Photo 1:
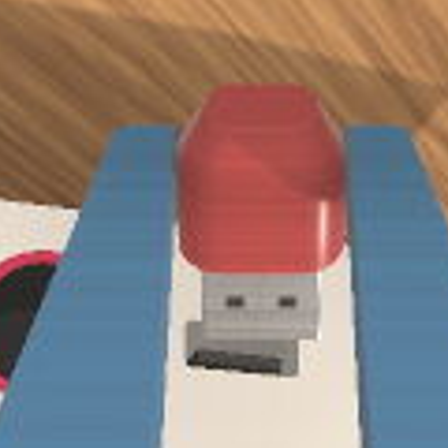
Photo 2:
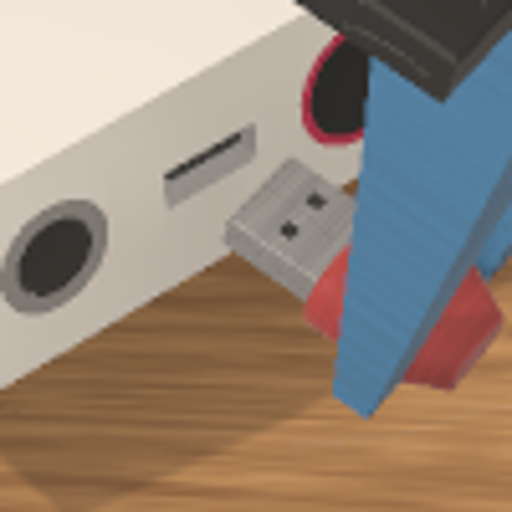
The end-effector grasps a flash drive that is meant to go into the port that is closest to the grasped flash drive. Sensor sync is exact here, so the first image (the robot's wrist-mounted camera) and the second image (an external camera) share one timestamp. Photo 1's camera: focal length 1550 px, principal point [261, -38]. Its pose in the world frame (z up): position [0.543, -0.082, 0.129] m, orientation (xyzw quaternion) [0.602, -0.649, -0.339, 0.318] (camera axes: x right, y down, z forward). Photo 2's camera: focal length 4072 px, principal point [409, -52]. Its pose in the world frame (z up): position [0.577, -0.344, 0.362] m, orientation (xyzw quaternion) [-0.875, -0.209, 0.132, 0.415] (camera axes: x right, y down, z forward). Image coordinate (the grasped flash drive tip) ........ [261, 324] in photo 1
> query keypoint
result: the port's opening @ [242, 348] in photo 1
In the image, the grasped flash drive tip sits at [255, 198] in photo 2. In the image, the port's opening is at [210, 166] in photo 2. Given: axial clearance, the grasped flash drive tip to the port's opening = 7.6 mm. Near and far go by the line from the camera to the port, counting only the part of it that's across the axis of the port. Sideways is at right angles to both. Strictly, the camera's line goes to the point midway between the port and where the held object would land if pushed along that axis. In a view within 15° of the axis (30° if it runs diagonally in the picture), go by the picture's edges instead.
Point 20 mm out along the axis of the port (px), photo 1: [302, 277]
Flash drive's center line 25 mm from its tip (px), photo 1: [261, 142]
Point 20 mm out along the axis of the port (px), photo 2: [325, 256]
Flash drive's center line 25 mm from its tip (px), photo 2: [442, 329]
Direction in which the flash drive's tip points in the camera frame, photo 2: [-0.81, -0.55, 0.21]
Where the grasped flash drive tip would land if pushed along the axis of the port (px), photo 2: [212, 164]
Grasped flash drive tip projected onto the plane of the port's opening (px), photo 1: [239, 349]
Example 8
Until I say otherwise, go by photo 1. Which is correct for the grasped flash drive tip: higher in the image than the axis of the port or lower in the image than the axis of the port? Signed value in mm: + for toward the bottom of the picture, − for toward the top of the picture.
0
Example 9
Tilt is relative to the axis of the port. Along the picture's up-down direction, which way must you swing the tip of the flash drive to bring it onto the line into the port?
Upward
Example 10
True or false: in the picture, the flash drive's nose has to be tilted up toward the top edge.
True
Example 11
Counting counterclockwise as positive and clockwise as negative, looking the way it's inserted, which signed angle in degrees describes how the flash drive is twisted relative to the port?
-3°
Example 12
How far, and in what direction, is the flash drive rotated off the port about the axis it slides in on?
3 degrees clockwise
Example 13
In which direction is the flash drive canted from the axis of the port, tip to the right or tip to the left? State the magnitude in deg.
Right, 16 degrees
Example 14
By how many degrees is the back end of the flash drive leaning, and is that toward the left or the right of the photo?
16°, toward the left.
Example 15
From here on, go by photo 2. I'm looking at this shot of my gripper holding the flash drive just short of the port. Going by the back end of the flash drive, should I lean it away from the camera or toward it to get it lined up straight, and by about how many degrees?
Toward the camera, 26°
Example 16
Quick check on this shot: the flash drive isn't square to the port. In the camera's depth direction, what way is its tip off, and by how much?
Toward the camera, 26°
